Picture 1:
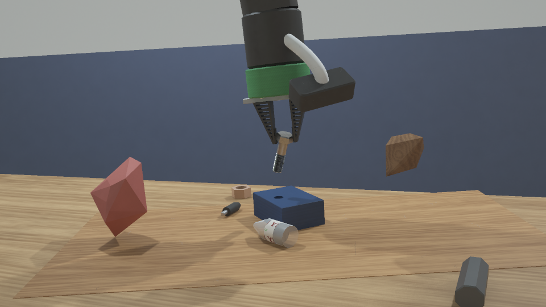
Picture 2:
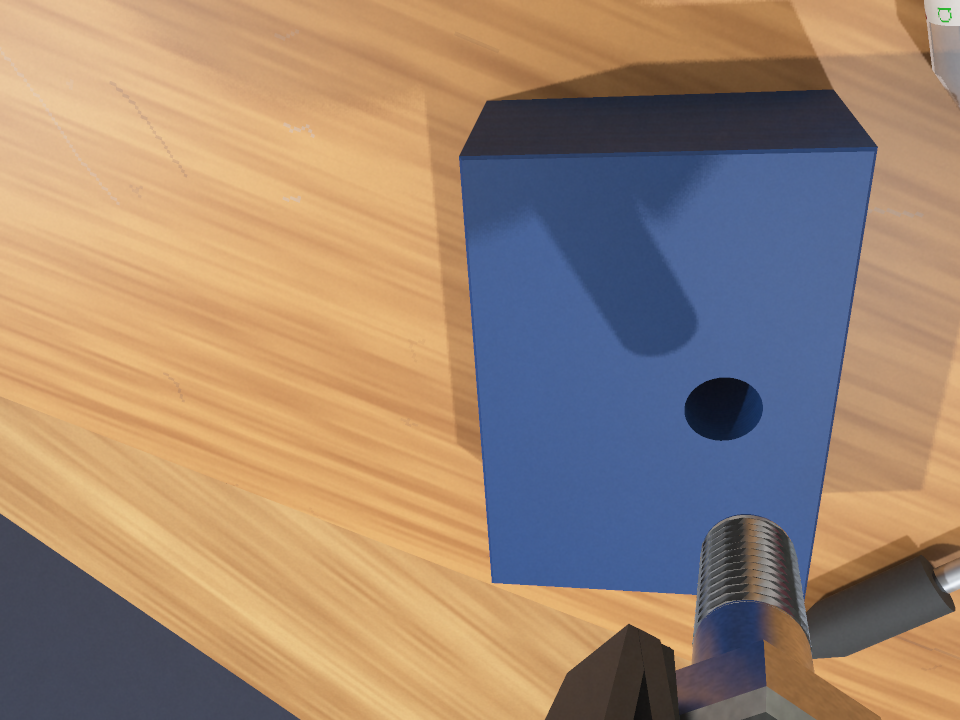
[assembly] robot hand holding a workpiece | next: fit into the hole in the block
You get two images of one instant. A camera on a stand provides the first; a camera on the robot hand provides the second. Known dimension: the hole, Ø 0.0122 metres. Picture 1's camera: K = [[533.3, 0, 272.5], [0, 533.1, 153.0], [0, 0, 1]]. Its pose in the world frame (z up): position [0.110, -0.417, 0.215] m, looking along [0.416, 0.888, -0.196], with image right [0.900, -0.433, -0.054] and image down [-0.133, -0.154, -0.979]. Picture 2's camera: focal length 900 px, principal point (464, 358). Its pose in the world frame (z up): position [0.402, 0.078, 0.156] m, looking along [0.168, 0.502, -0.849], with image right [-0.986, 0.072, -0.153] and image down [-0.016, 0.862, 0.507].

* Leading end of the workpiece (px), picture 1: (277, 170)
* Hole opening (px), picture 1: (278, 197)
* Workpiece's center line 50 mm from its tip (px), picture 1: (285, 134)
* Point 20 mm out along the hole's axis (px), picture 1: (277, 181)
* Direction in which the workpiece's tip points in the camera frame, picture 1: [-0.19, 0.89, 0.42]
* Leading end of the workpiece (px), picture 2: (747, 555)
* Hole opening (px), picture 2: (723, 409)
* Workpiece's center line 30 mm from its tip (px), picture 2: (752, 679)
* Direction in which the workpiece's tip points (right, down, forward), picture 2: [0.28, -0.20, 0.94]
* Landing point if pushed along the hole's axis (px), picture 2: (723, 409)
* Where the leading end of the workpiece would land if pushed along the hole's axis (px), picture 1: (278, 197)
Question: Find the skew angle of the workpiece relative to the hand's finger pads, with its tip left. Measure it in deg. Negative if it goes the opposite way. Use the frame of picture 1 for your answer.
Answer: 20.4
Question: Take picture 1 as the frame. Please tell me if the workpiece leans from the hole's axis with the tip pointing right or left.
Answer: Left
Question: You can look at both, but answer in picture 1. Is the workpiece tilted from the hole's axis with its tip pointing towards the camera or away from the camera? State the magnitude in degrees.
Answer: Away, 14.3°
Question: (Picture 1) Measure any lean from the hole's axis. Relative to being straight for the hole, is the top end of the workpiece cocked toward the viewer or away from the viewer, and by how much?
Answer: Toward the viewer, 14.3°
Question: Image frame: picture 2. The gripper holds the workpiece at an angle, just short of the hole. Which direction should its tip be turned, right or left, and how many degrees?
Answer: Left, 2.9 degrees
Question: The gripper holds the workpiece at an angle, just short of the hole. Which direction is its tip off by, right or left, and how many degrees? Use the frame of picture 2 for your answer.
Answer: Right, 2.9 degrees
